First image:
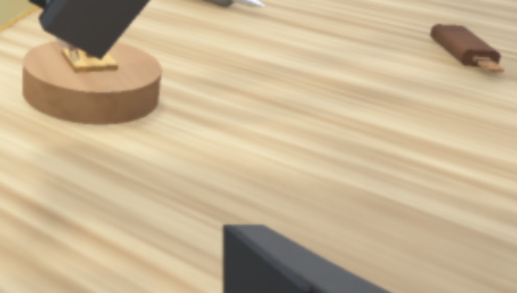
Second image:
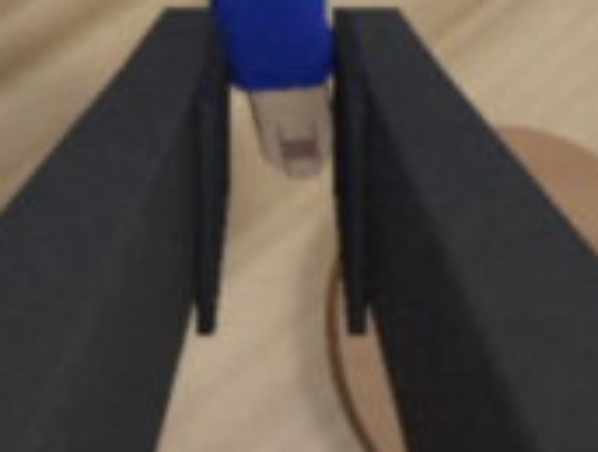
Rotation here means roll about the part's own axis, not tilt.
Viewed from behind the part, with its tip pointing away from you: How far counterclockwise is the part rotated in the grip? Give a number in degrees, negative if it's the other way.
+1
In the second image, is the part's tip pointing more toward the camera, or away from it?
Away
